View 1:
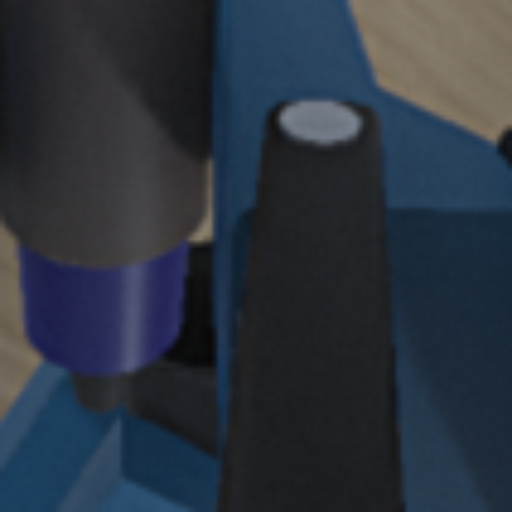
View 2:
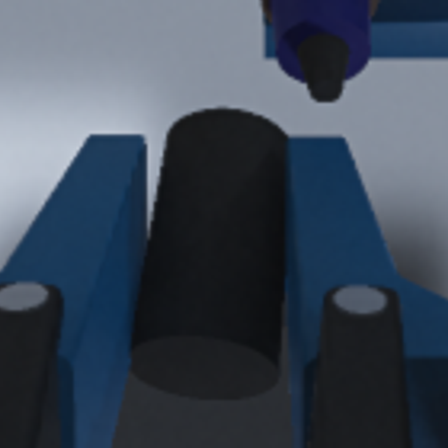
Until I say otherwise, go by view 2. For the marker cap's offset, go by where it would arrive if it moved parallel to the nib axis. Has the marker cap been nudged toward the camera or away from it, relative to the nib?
Away from it
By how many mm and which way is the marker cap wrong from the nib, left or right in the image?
14.1 mm left
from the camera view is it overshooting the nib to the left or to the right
to the left
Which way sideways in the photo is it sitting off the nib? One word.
left
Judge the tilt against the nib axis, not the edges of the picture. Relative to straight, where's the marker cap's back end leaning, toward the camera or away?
It's leaning away from the camera.
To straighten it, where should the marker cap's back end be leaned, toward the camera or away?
It should be leaned toward the camera.
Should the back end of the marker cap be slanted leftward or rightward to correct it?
It should be slanted rightward.
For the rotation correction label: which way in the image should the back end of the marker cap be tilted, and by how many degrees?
Right, 4°
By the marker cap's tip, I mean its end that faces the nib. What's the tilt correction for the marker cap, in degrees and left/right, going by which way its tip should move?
4° left
